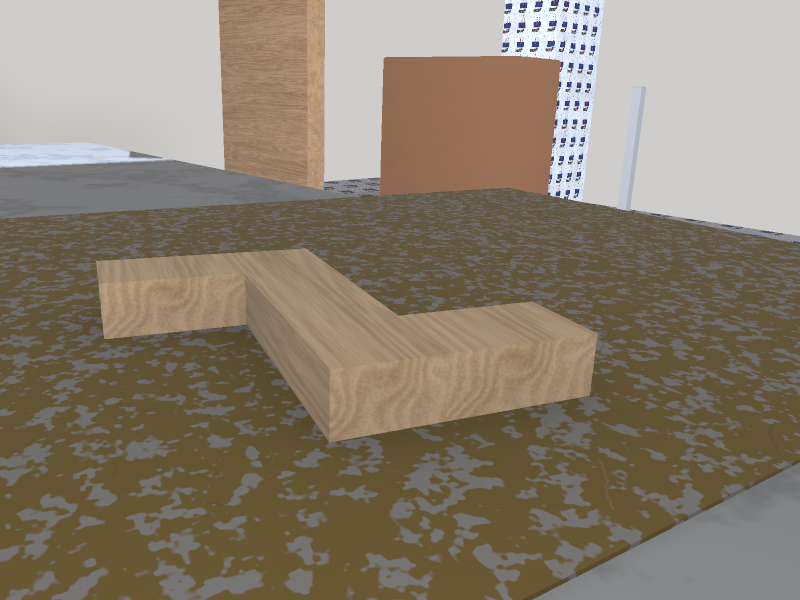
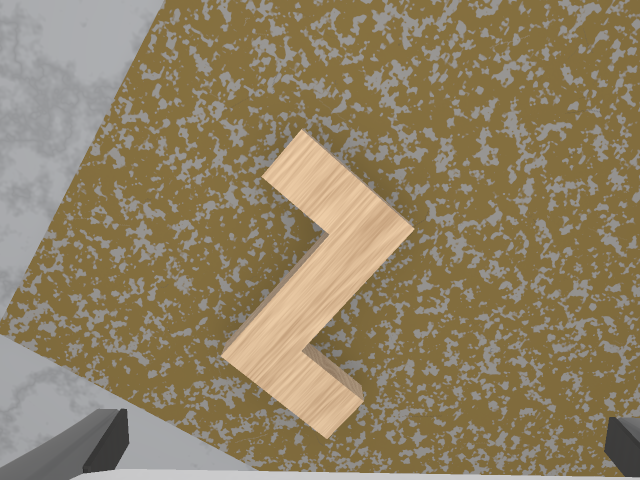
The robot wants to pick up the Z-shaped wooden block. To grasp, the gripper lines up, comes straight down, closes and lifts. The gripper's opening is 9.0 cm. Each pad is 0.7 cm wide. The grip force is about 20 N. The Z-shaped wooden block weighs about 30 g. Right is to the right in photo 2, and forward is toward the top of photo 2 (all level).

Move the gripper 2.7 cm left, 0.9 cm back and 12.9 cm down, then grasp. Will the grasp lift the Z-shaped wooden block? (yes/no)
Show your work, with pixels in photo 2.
Open fingertips: [168, 273] and [385, 276]
Their height above the table: 0.2 cm
Way in: clear.
The fingers overlap it by 1.2 cm from their tips.
Width at the pads: 3.0 cm
Once gripped, the pads press on it about 15° from head-on.
Weight: about 30 g
Center of mass: [315, 288], 0.5 cm horizontally from the middle of where it's gripped
The pads can hold that.
Answer: yes
